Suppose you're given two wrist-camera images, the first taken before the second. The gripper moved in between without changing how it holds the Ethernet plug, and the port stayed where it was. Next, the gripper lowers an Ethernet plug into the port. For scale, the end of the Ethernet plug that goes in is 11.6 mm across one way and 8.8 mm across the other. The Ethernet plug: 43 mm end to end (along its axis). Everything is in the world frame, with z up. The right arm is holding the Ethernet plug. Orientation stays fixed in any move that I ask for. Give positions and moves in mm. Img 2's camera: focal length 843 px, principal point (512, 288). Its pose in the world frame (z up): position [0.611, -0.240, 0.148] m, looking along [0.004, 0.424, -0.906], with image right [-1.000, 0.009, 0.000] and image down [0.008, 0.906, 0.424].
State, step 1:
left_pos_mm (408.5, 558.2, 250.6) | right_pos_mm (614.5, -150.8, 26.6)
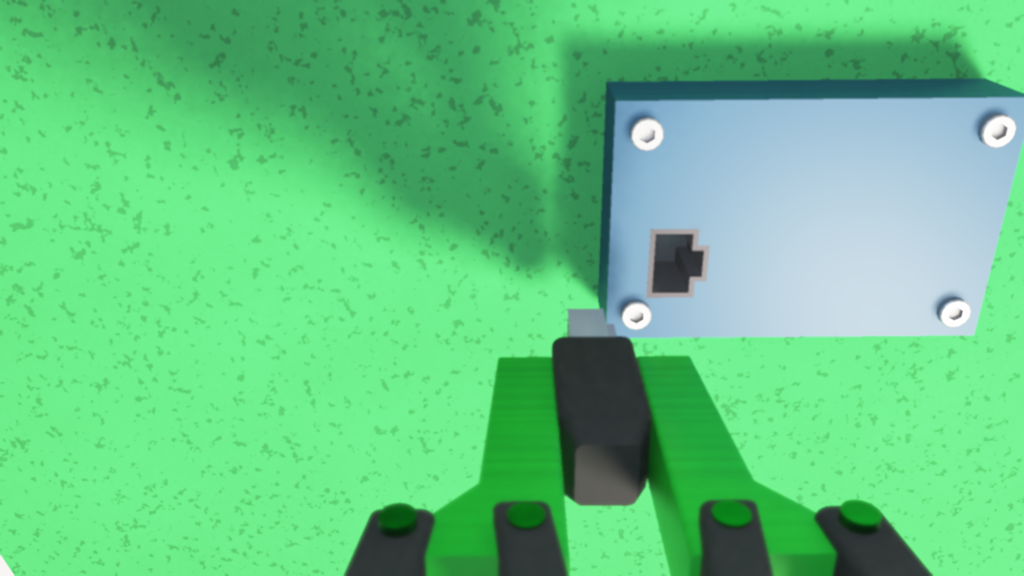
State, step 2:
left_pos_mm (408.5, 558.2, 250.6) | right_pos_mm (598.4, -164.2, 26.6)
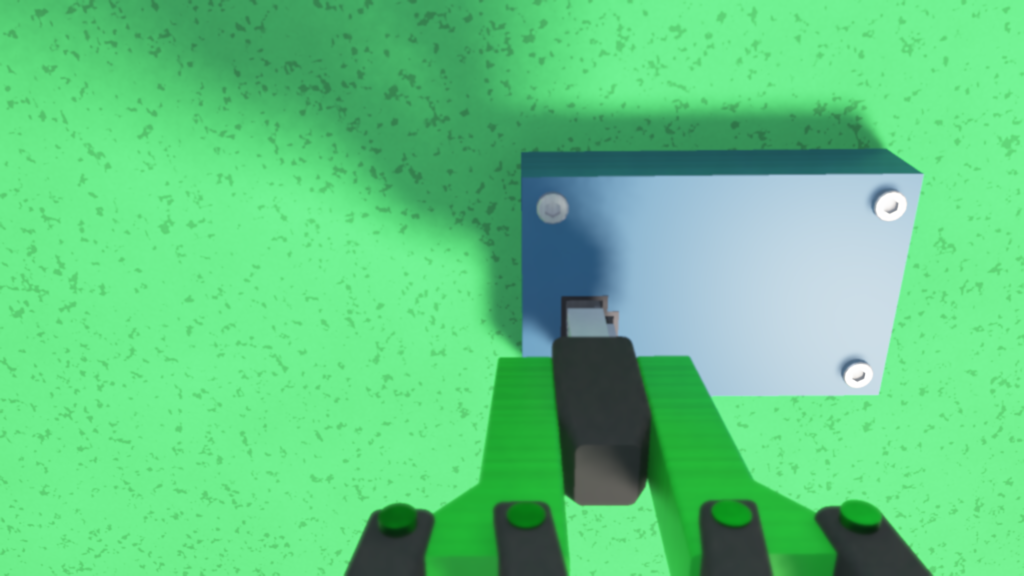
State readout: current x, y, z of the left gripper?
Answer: (408.5, 558.2, 250.6)
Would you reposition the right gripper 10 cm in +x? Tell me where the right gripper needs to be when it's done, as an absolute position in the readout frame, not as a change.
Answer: (698.4, -164.2, 26.6)
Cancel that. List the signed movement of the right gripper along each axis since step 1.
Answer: (-16.1, -13.4, 0.0)
